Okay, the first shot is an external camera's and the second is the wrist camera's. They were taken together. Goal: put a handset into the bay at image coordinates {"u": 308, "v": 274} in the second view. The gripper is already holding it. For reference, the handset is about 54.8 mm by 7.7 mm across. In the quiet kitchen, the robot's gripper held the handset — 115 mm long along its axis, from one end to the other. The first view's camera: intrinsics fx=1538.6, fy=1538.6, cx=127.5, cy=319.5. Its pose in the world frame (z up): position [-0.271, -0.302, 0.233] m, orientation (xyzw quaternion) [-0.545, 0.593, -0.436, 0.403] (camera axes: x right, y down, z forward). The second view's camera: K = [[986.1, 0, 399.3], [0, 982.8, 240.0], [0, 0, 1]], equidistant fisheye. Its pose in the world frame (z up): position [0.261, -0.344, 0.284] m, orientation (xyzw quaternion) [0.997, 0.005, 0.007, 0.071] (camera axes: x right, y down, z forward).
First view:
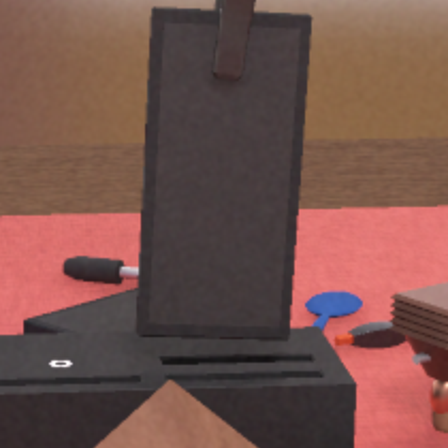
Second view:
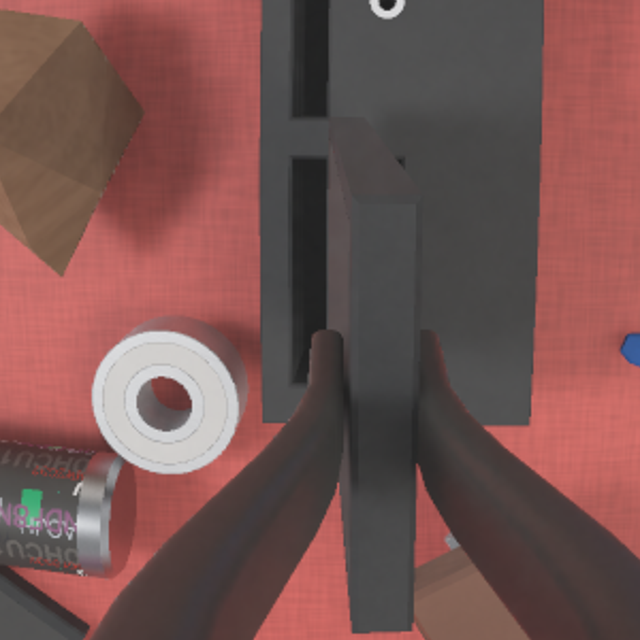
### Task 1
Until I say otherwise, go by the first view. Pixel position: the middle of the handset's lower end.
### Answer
[212, 336]

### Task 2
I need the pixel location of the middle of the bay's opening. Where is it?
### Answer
[244, 374]

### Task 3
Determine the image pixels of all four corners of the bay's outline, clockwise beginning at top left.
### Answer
[165, 373], [319, 368], [323, 376], [168, 380]

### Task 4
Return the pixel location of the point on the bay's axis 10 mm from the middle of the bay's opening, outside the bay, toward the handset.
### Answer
[245, 348]

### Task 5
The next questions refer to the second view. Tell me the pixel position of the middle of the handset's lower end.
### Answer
[345, 237]

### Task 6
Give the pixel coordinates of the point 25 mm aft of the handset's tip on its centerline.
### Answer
[350, 261]

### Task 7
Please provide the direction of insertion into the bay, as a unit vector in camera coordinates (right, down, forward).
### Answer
[-0.01, -0.14, 0.99]

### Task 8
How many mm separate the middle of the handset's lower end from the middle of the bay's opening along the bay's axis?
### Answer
11.6 mm

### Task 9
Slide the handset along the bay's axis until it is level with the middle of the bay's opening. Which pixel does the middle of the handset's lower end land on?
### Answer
[347, 230]

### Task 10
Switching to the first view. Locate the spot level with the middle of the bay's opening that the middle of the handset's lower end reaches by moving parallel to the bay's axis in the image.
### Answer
[211, 367]

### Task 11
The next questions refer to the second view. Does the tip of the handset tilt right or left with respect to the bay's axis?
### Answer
Left

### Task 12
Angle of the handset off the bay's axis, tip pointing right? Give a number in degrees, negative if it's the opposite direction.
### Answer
-4.5

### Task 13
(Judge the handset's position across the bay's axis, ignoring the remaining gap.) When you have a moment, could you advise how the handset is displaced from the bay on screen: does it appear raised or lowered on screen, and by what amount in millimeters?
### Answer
Raised, 10.5 mm

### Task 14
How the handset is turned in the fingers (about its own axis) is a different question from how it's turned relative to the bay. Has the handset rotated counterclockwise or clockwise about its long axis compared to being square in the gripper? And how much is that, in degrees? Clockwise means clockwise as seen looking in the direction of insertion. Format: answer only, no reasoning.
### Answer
0.0 degrees

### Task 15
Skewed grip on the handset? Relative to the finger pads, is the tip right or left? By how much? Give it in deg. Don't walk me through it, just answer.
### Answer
2.2 degrees left

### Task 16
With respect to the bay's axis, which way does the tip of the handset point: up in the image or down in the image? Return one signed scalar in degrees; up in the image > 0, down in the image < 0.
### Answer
3.3

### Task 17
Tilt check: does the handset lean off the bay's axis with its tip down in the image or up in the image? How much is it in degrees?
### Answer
3.3 degrees up

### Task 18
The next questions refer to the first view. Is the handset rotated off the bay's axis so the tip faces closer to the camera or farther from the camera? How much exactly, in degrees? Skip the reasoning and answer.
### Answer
5.0 degrees closer

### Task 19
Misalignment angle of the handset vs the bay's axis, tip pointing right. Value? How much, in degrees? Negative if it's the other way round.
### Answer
-2.5

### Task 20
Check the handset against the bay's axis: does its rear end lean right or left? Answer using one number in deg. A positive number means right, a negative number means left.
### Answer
2.5
